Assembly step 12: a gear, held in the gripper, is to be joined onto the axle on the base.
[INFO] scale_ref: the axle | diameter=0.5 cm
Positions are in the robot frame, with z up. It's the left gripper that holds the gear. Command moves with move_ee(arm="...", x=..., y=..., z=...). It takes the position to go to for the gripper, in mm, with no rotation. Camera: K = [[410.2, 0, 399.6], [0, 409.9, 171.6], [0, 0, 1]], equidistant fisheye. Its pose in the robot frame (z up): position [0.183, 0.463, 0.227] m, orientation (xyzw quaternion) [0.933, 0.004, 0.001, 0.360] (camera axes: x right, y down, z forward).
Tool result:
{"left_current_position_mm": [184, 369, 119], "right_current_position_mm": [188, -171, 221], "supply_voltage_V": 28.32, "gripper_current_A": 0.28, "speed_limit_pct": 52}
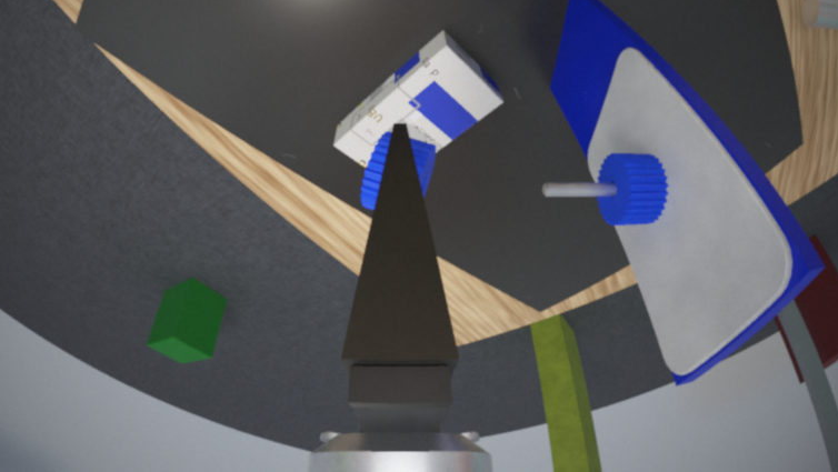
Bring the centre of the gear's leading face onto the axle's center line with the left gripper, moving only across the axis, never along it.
move_ee(arm="left", x=184, y=366, z=119)

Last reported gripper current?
0.28 A

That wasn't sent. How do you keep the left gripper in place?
move_ee(arm="left", x=184, y=369, z=119)
